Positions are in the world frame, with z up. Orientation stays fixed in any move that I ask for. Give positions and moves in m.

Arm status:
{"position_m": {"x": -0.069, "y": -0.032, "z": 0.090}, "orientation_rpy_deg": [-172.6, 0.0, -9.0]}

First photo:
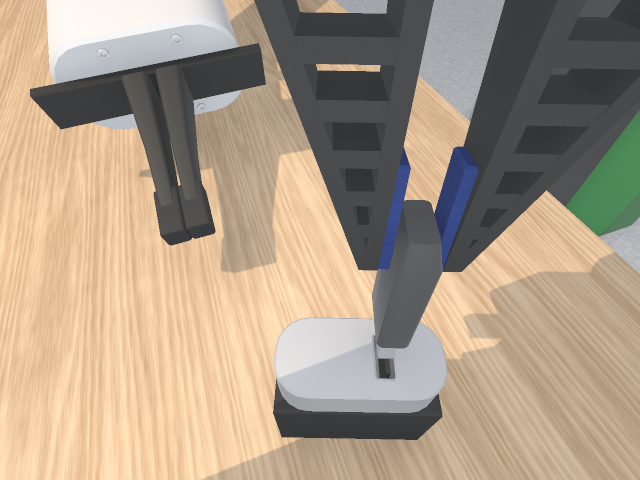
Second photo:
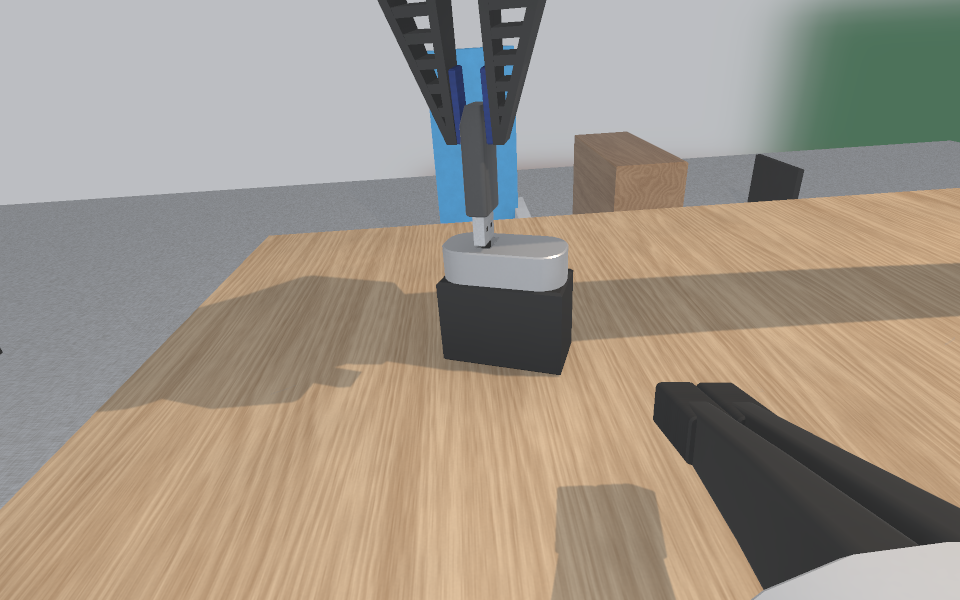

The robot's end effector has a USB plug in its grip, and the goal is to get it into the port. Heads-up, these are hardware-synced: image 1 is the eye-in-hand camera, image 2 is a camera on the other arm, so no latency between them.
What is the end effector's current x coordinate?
-0.069
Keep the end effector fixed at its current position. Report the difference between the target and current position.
{"x": 0.000, "y": 0.000, "z": 0.000}
